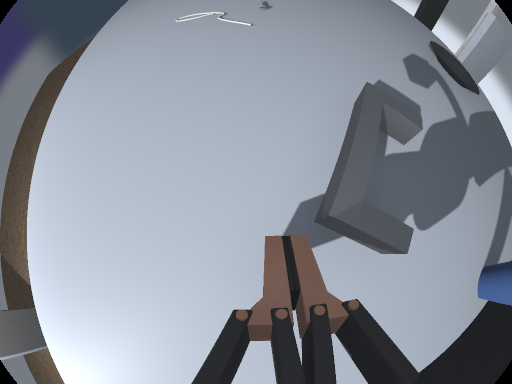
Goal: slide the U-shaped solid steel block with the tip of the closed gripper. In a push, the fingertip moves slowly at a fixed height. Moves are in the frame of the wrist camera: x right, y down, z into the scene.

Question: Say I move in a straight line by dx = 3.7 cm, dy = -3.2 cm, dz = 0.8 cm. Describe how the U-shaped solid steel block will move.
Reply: It slides along with almost no turn.

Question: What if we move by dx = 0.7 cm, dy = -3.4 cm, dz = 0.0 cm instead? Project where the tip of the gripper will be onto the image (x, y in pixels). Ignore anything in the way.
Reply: (296, 193)
